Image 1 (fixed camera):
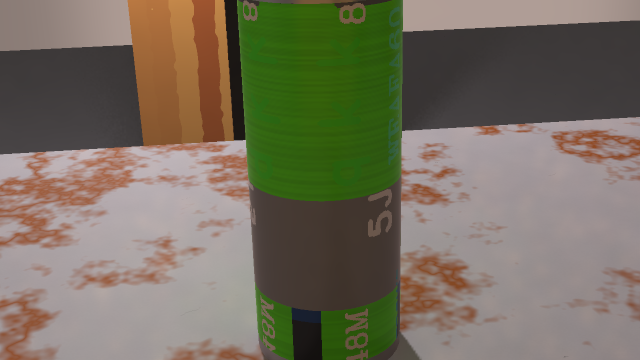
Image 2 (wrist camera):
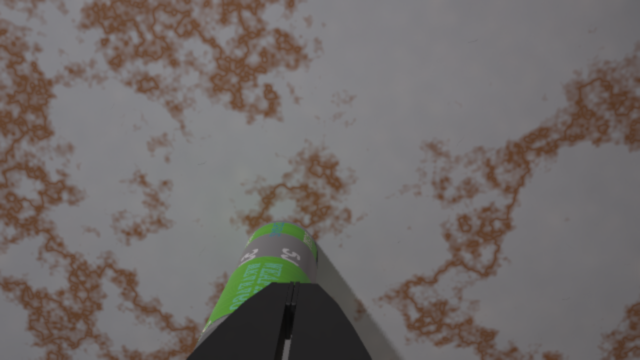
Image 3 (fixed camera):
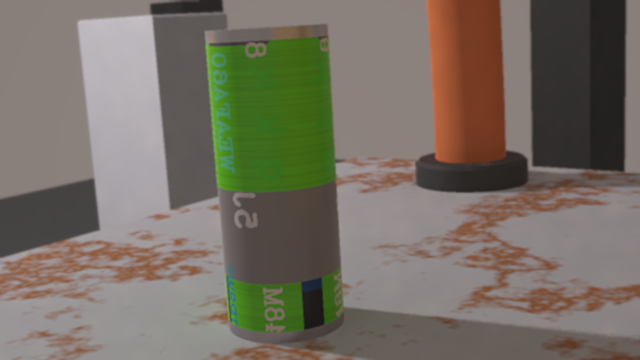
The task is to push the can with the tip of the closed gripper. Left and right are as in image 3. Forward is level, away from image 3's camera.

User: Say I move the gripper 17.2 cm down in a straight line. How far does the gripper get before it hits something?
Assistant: All the way
